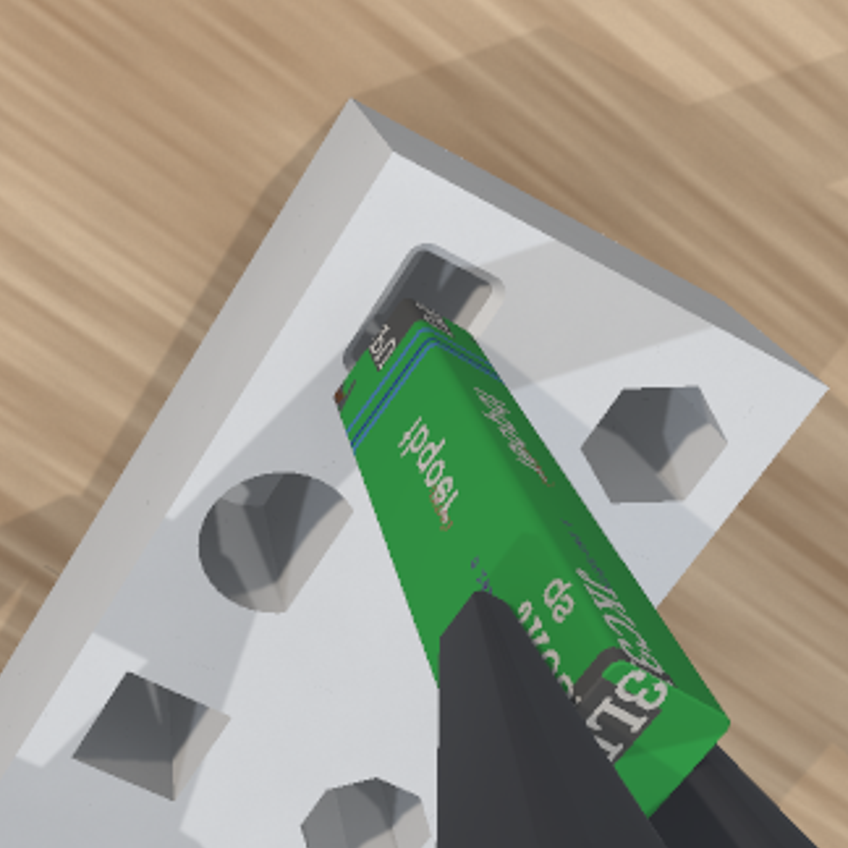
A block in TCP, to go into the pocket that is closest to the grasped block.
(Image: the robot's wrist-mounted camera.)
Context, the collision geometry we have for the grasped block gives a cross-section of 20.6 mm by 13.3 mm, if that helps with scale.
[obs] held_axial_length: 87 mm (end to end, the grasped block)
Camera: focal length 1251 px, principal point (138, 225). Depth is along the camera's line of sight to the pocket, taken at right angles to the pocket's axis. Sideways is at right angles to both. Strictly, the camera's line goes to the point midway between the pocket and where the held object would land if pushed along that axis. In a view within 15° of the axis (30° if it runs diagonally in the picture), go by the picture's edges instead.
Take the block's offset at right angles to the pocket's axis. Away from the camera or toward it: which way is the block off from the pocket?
away
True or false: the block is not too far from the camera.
False
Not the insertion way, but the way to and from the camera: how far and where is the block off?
3.3 mm too far from the camera
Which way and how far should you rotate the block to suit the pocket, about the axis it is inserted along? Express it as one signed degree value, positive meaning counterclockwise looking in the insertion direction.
+3°
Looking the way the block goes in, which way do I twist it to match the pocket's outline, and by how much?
Counterclockwise, 3°
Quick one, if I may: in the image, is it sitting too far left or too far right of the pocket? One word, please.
left
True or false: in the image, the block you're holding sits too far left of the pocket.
True
